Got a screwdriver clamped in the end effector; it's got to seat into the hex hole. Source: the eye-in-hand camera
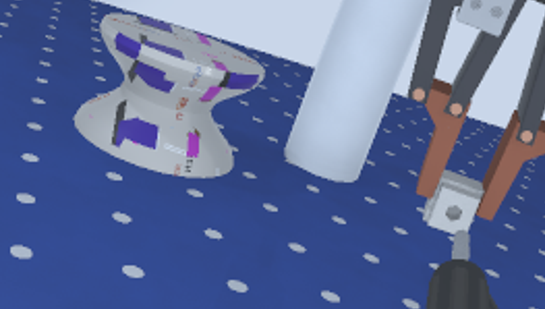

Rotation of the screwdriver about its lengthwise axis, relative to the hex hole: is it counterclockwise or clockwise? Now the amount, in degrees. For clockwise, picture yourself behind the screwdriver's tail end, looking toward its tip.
Unclear from this view: probably between 4° clockwise and 29° counterclockwise. A closer look or another angle would help.

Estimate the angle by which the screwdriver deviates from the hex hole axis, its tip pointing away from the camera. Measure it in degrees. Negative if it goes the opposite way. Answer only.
-6

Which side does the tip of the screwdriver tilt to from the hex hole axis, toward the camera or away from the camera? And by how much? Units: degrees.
6° toward

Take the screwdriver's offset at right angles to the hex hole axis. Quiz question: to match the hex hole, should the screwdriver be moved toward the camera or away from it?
Toward it

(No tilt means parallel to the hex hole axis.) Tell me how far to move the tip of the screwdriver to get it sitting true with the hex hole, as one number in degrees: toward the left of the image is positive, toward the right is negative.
4°

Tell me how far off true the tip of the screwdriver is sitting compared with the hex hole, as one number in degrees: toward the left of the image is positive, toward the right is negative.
-4°
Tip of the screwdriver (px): (461, 235)
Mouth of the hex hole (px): (453, 213)
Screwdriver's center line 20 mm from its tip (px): (460, 261)

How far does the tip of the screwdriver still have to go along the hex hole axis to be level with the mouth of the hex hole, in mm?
Hard to tell from this far: probably 6 to 33 mm. A closer look would settle it.
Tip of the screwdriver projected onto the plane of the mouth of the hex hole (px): (460, 225)
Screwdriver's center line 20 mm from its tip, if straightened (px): (463, 255)
